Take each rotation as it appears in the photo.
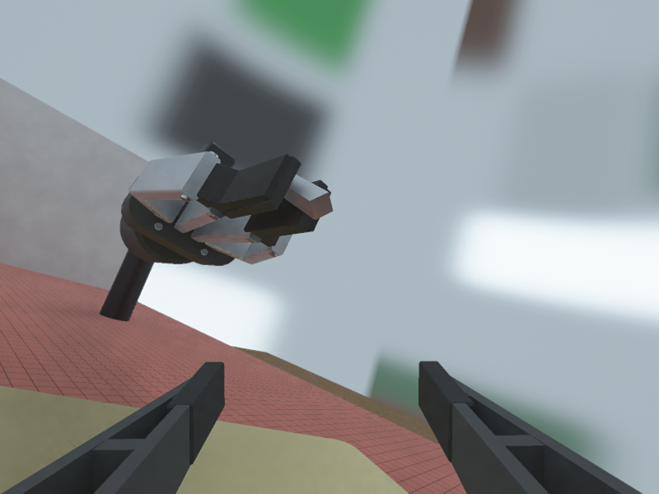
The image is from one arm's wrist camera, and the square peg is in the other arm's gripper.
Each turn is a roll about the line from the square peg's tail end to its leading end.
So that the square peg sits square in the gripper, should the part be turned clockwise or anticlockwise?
Anticlockwise
